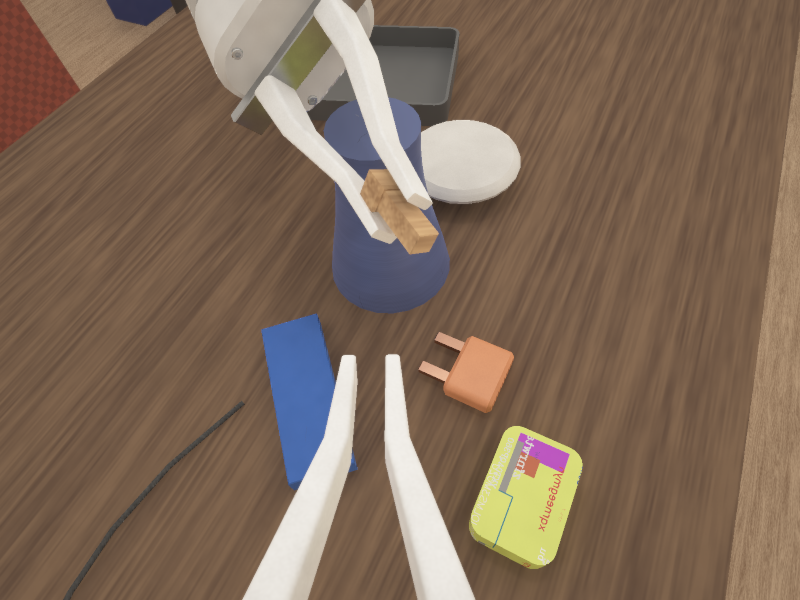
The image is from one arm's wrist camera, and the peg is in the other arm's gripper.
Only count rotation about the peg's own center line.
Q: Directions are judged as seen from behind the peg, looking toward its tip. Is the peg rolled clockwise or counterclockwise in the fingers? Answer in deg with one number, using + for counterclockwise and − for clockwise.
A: -23

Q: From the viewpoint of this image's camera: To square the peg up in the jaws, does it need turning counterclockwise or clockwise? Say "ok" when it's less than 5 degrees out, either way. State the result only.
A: Clockwise

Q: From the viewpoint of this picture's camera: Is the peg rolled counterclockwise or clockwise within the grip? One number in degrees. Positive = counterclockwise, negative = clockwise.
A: 23
